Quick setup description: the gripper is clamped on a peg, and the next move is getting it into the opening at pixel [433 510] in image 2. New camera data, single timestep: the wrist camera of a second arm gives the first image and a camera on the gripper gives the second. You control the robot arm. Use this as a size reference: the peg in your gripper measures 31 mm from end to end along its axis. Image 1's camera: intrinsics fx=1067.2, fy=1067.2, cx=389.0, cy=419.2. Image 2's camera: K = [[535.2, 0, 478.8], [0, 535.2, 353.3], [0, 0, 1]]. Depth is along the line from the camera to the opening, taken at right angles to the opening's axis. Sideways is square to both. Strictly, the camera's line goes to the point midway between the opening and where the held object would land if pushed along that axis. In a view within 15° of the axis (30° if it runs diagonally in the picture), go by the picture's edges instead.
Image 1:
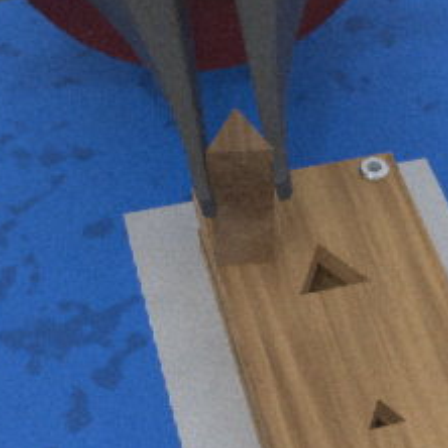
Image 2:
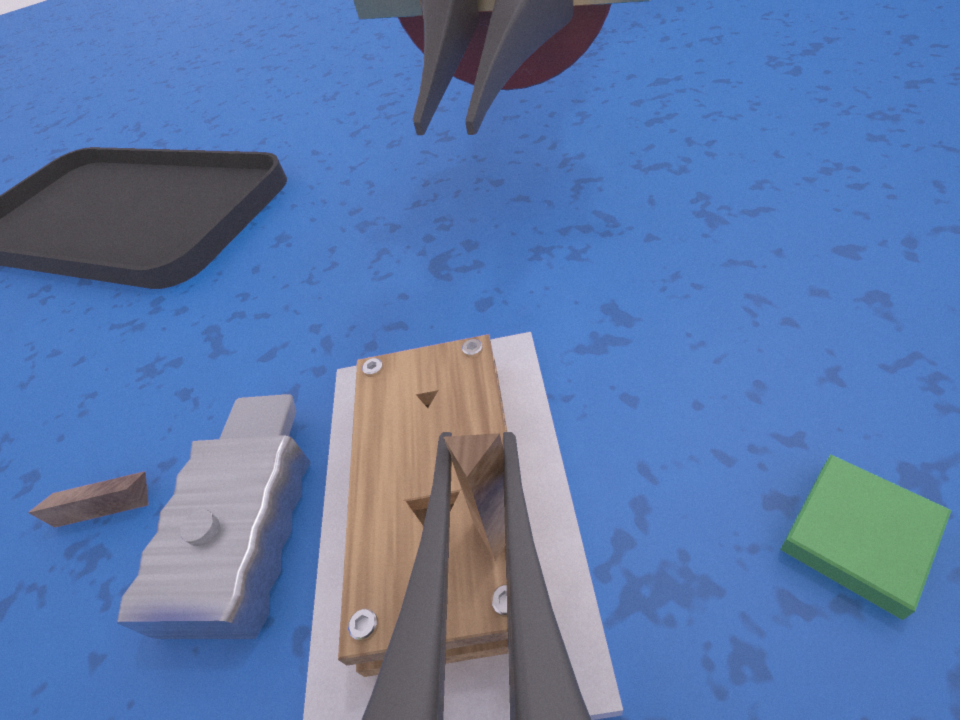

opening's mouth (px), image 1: (329, 271)
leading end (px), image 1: (243, 250)
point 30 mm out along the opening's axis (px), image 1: (329, 146)
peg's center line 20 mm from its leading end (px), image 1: (240, 180)
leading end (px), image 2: (496, 534)
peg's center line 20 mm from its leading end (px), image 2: (480, 482)
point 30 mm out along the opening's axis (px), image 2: (397, 442)
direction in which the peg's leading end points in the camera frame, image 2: [0.18, 0.74, 0.65]
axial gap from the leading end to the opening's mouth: 0.6 mm
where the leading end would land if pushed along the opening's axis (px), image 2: (496, 535)
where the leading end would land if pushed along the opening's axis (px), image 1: (244, 253)
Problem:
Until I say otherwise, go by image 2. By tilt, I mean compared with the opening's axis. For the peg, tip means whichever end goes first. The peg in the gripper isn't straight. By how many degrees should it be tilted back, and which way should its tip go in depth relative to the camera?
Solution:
7°, tip away from the camera
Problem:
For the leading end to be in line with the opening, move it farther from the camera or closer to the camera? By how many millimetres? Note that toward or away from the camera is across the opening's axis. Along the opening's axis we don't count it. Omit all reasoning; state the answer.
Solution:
12.4 mm farther
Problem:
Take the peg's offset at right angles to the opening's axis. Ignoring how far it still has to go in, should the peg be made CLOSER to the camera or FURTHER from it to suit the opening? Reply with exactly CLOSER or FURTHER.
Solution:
FURTHER
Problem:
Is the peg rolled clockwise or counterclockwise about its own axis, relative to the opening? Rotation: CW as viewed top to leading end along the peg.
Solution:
clockwise
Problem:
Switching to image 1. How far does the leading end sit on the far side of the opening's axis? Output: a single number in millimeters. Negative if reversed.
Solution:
+5.3
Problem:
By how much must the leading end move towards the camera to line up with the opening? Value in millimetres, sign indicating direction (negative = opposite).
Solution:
+5.3
